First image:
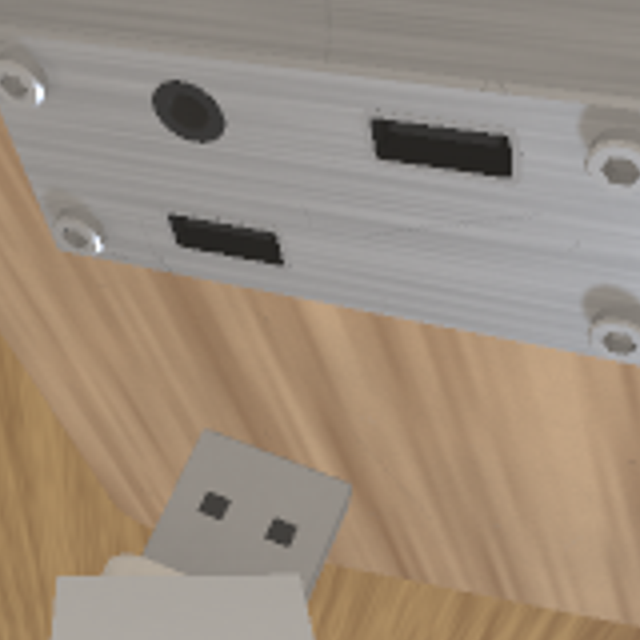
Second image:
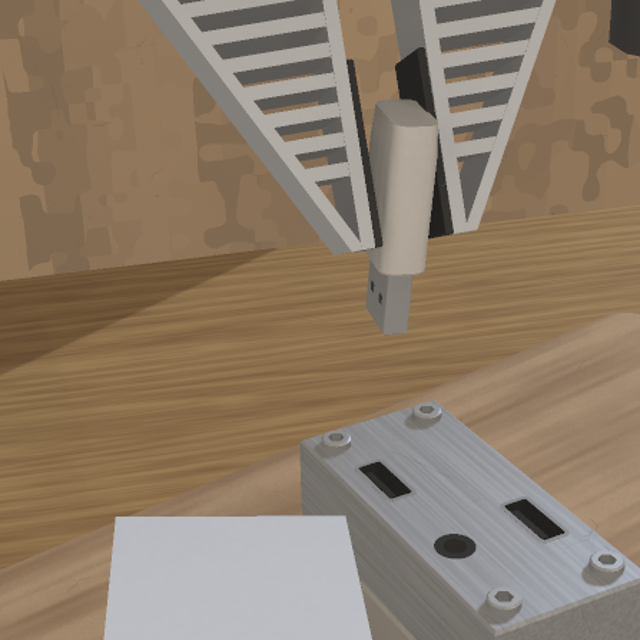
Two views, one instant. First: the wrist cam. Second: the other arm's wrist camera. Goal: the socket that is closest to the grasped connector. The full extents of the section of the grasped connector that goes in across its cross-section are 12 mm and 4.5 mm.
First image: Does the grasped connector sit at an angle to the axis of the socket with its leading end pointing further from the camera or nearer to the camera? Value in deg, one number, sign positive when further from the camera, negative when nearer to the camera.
-5

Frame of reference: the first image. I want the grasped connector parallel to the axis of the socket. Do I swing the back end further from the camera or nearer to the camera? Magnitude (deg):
Nearer, 5°

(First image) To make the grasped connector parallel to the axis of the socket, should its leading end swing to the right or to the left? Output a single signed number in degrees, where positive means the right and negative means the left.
2

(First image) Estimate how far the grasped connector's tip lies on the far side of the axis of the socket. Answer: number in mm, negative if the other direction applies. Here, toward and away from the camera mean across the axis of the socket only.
0

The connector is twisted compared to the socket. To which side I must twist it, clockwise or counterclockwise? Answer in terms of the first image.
Counterclockwise

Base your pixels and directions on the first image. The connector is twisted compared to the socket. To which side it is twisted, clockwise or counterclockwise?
Clockwise

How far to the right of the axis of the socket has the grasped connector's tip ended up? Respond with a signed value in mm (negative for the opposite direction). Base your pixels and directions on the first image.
0
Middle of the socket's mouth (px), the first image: [440, 147]
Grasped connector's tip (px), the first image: [277, 466]
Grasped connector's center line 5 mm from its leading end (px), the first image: [251, 522]
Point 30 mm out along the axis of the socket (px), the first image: [303, 417]
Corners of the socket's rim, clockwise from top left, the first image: [369, 116], [510, 135], [513, 179], [376, 158]
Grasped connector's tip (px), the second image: [385, 320]
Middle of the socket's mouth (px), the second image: [384, 479]
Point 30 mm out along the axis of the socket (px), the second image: [385, 343]
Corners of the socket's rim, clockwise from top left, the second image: [357, 468], [379, 461], [412, 492], [390, 499]
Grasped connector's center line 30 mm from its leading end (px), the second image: [401, 161]
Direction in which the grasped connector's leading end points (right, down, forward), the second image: [-0.02, 0.87, 0.49]
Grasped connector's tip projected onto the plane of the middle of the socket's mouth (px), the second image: [385, 480]
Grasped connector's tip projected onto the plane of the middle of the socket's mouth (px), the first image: [439, 147]

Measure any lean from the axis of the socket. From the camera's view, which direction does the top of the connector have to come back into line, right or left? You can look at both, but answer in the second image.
Left

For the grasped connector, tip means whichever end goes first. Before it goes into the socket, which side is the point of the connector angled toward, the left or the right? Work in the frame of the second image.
It's angled toward the left.
